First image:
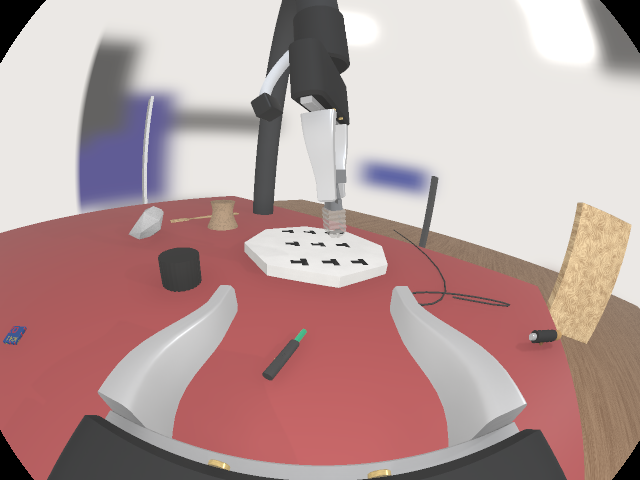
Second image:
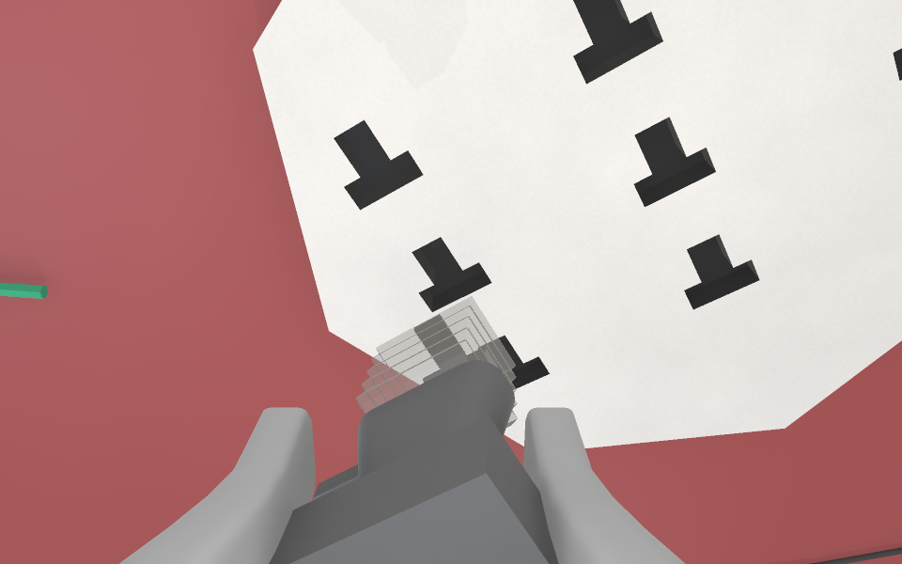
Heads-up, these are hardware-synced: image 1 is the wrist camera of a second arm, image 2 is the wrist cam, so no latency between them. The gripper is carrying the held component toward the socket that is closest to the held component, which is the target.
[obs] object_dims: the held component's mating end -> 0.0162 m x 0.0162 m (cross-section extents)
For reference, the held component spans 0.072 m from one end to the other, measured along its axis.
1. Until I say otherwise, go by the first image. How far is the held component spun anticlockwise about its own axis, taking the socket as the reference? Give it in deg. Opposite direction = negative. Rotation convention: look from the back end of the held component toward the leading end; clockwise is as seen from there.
2
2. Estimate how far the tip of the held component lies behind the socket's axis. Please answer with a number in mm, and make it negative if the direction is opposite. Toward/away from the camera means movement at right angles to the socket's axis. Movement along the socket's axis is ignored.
0.7
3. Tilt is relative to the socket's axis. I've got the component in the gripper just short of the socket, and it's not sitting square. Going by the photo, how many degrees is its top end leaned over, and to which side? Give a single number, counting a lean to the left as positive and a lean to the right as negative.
10°
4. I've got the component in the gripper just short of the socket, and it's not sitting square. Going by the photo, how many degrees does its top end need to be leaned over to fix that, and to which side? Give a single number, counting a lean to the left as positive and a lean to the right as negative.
-10°
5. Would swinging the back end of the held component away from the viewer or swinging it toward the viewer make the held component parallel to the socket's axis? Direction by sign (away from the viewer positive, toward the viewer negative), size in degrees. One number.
3
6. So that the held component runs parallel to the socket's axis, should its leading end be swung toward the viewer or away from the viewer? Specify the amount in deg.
toward, 3 deg
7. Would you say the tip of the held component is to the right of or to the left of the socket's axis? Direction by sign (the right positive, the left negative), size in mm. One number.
1.8
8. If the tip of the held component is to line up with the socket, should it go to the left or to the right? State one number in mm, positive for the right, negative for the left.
-1.8
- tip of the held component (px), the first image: (334, 237)
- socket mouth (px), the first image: (330, 262)
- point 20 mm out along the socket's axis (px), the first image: (332, 245)
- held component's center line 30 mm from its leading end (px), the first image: (333, 210)
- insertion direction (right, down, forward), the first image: [-0.11, 0.94, 0.31]
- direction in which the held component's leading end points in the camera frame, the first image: [0.07, 0.94, 0.34]
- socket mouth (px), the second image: (444, 271)
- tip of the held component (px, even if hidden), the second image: (448, 339)
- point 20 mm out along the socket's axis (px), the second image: (443, 313)
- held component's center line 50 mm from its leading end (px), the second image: (424, 476)
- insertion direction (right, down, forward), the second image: [0.00, -0.51, 0.86]
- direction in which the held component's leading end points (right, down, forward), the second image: [0.07, -0.36, 0.93]
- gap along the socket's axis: 28.7 mm
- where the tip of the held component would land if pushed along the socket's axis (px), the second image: (448, 277)
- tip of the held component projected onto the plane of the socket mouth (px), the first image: (331, 262)
